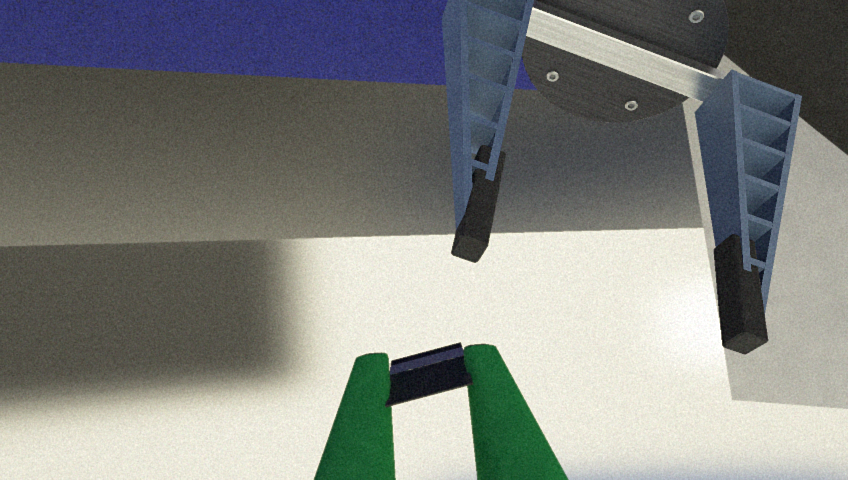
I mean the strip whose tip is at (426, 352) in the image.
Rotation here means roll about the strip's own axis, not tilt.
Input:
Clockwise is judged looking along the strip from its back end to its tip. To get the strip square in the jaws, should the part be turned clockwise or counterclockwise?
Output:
clockwise
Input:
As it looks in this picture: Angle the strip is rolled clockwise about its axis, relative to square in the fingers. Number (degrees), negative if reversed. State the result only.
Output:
-10
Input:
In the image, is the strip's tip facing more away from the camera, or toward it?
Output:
away
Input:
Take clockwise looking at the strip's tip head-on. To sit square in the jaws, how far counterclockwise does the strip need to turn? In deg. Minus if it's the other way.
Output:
10
